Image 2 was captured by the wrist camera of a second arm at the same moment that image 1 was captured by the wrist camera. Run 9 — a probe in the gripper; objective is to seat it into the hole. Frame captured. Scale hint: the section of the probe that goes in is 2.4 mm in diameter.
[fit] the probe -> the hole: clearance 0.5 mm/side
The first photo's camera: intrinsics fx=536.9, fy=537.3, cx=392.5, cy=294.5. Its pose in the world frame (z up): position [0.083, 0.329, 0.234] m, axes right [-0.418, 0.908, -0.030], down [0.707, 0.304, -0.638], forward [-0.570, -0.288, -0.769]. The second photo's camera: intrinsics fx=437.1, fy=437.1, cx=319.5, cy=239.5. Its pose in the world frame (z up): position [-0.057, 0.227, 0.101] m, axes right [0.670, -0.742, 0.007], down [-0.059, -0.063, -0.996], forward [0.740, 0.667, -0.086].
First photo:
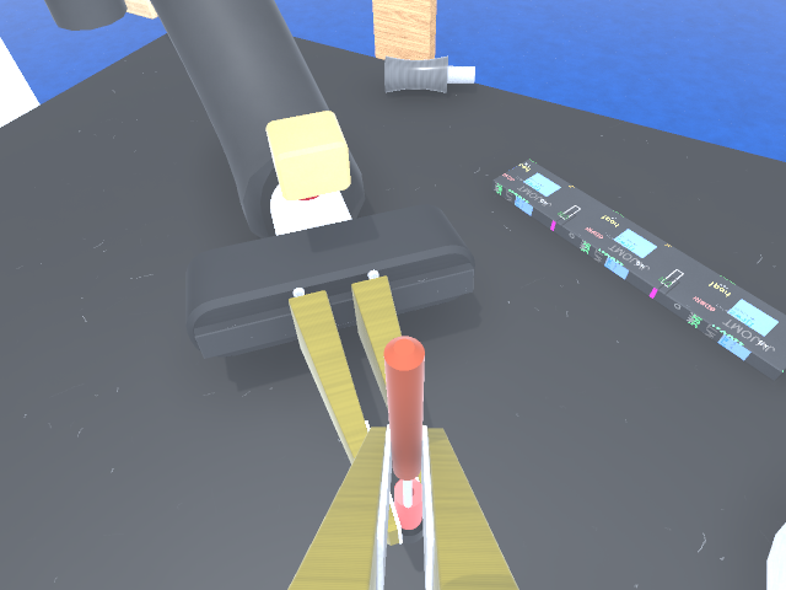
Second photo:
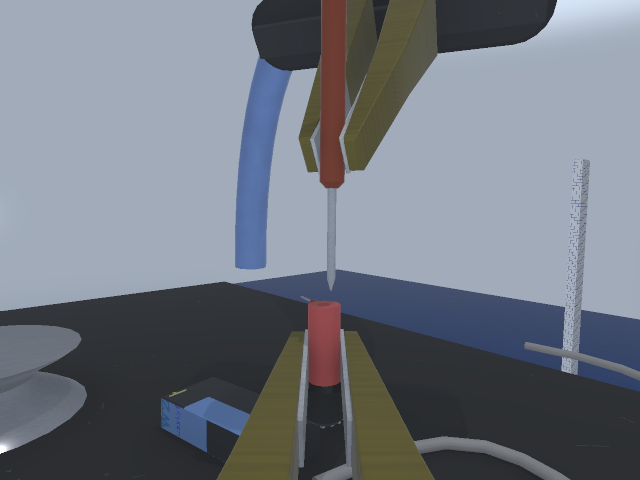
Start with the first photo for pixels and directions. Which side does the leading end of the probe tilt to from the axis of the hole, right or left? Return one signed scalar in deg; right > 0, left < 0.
+1
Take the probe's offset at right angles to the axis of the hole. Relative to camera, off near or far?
Near
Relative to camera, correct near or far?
Far
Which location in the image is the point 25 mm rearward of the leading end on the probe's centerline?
(407, 475)
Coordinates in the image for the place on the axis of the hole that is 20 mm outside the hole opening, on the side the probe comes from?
(409, 464)
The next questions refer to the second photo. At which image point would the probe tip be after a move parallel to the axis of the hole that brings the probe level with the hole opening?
(330, 300)
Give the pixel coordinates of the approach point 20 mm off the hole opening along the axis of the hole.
(323, 231)
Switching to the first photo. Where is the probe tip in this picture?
(407, 507)
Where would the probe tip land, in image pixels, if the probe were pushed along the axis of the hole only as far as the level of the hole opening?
(407, 510)
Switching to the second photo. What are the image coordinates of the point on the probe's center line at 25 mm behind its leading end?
(331, 202)
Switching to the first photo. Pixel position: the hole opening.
(408, 492)
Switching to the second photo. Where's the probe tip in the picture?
(330, 290)
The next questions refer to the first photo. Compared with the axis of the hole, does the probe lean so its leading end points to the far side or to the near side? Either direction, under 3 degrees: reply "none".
none
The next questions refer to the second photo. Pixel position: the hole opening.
(324, 304)
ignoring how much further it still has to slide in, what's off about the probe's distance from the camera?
it's too far
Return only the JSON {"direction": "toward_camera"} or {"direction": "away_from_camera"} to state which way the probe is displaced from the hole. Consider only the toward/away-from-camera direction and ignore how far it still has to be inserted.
{"direction": "away_from_camera"}
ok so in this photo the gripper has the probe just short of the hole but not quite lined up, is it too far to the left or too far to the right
too far to the right
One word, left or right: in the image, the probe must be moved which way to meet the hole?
left
